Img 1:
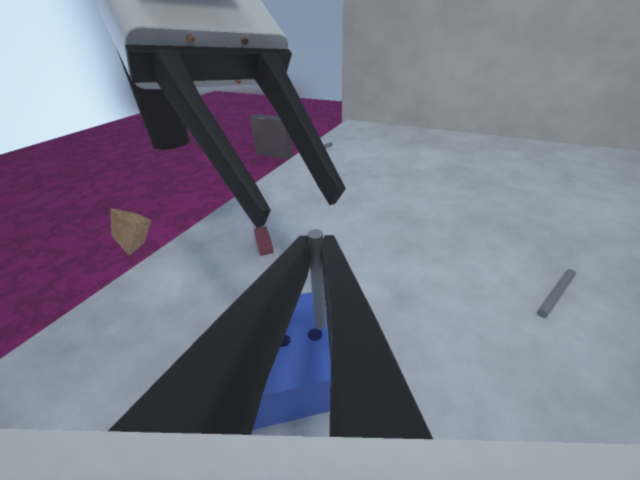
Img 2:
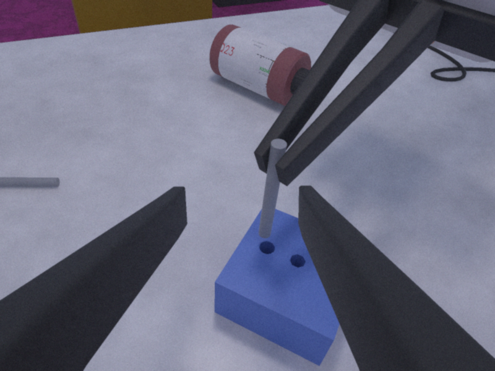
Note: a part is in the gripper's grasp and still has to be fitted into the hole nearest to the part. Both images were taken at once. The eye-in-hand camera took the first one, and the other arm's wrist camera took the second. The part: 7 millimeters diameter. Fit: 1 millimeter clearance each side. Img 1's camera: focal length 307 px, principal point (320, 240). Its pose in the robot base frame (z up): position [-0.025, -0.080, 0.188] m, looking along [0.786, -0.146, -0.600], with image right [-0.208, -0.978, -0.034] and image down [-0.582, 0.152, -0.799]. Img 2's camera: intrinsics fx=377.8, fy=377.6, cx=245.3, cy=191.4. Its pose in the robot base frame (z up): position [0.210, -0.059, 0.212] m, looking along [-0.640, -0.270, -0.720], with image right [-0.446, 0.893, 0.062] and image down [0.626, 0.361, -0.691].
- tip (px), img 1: (320, 324)
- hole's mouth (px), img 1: (315, 334)
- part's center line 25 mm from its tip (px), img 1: (318, 294)
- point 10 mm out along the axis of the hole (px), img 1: (314, 323)
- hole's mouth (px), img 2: (267, 247)
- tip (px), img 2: (264, 233)
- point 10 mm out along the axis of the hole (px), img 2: (268, 236)
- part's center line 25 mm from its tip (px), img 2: (269, 203)
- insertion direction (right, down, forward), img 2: [-0.06, 0.69, 0.72]
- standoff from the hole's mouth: 9.6 mm
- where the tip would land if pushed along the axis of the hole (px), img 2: (263, 243)
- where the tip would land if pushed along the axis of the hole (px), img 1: (320, 334)
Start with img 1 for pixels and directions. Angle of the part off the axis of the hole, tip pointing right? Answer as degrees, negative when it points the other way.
0
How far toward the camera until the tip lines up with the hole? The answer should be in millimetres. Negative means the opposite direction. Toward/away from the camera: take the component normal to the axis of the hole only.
-0.8
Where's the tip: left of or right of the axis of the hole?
right
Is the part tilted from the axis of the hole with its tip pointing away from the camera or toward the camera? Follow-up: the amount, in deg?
0 degrees
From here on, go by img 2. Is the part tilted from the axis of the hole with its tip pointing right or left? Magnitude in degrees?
0 degrees
